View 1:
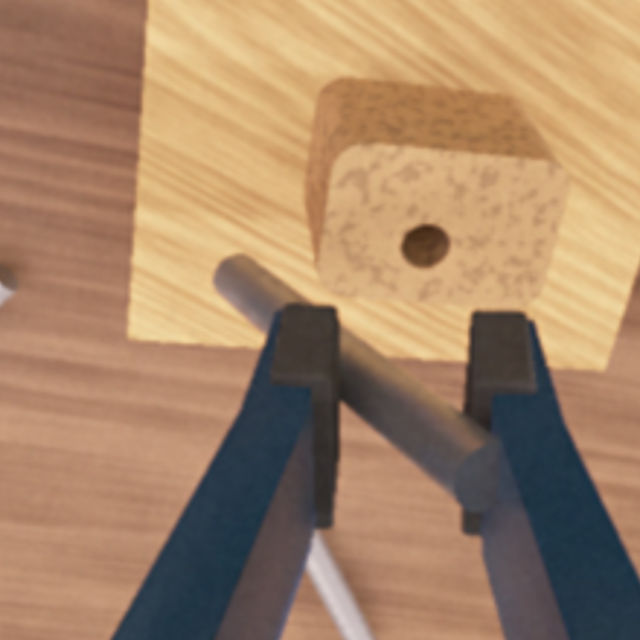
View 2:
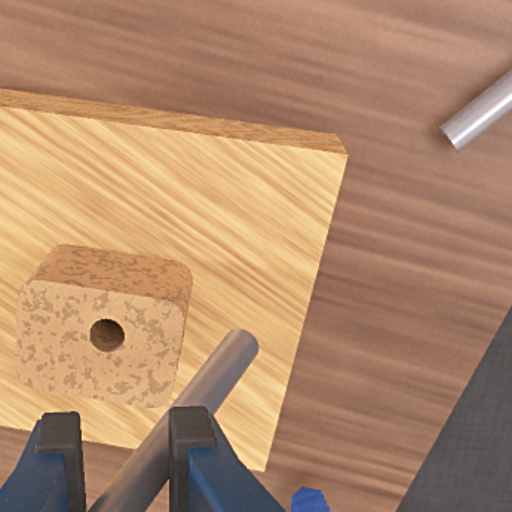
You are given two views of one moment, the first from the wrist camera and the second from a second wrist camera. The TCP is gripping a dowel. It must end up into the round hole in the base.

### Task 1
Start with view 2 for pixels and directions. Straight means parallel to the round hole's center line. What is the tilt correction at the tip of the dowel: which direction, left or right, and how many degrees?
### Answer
Left, 17.9°
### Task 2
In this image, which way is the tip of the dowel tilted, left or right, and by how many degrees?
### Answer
Right, 17.9 degrees
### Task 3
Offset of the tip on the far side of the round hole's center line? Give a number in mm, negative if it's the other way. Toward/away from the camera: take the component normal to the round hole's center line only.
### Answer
-8
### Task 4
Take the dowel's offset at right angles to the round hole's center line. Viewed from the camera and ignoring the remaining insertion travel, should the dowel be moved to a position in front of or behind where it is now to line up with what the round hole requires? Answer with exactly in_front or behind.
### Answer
behind
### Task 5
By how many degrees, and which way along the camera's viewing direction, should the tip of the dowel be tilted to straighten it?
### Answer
14.4° away from the camera
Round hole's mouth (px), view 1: (425, 246)
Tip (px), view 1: (236, 277)
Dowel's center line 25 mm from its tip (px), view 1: (300, 328)
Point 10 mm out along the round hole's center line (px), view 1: (435, 275)
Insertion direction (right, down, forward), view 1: [-0.11, -0.53, 0.84]
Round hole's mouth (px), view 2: (107, 335)
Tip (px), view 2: (241, 345)
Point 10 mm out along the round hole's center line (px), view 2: (99, 352)
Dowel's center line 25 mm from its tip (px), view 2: (195, 406)
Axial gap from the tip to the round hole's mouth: 6 mm
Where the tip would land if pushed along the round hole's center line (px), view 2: (241, 335)
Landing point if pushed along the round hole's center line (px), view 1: (235, 260)
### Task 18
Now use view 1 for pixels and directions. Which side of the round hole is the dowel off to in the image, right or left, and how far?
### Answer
Left, 32 mm
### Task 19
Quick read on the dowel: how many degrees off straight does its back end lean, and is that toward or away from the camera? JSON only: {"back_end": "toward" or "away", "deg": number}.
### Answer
{"back_end": "toward", "deg": 6.3}
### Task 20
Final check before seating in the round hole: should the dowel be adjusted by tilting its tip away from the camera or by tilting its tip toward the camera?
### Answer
It should be adjusted by tilting its tip 6.3° toward the camera.
